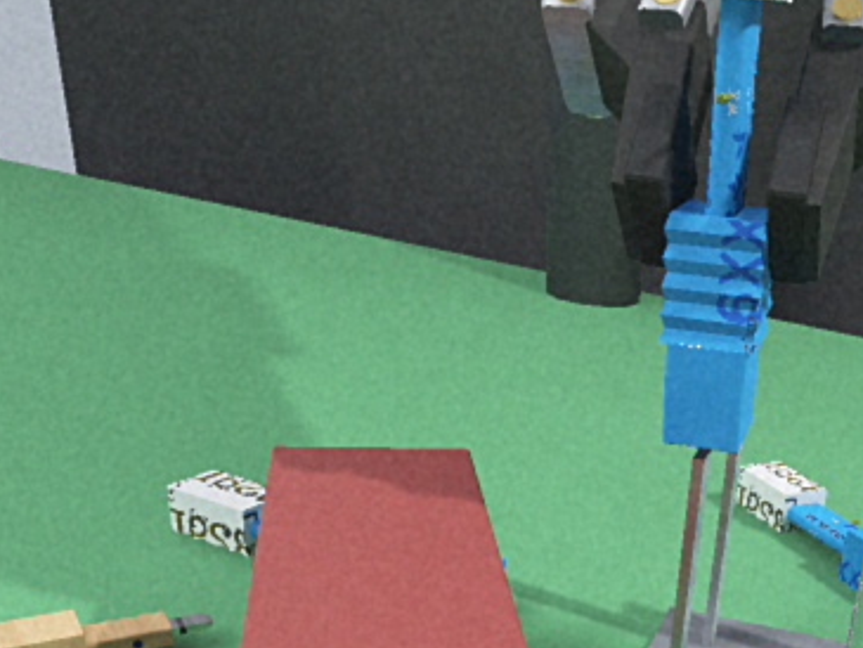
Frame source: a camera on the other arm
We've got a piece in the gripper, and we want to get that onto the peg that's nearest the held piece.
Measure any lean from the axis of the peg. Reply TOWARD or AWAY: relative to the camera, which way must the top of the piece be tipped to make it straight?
AWAY
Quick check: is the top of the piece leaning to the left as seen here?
Yes.
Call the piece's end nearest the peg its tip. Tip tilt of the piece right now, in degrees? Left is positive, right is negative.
-3°
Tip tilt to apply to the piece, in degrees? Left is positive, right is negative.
+3°
